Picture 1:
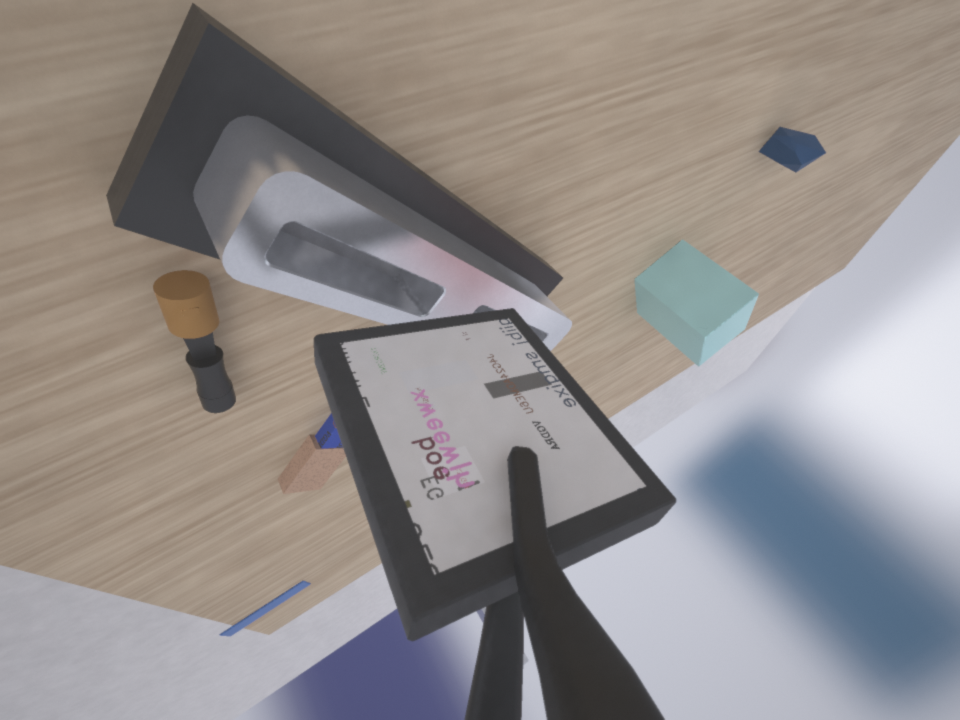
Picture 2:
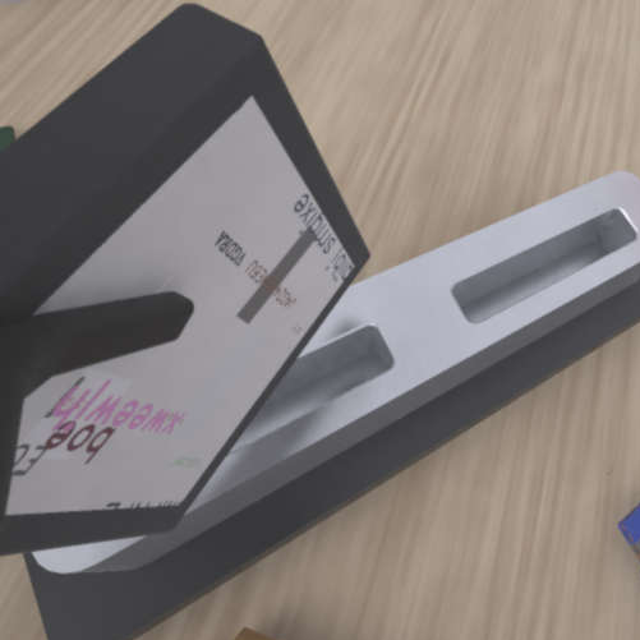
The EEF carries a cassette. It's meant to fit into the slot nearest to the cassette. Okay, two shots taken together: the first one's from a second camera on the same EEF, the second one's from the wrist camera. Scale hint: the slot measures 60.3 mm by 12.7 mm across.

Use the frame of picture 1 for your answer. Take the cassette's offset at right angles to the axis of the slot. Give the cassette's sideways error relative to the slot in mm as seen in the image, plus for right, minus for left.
+2.8 mm
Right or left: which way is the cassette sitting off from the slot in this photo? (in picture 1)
right
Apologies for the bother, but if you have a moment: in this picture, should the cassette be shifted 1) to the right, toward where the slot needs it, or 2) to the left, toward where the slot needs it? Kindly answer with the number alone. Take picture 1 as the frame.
2
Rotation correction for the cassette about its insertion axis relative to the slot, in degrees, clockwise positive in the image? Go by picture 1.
+31.8
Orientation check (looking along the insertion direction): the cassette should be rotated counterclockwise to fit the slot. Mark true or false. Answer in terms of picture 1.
False
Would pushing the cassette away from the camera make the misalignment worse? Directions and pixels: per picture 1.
Yes
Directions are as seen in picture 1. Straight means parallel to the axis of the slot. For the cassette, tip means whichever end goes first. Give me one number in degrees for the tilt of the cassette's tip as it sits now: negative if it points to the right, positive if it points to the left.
-3.9°
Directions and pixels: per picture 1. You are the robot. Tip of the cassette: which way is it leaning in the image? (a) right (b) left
a
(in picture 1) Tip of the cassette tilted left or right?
Right
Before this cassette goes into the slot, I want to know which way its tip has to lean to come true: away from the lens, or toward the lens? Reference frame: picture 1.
Toward the lens
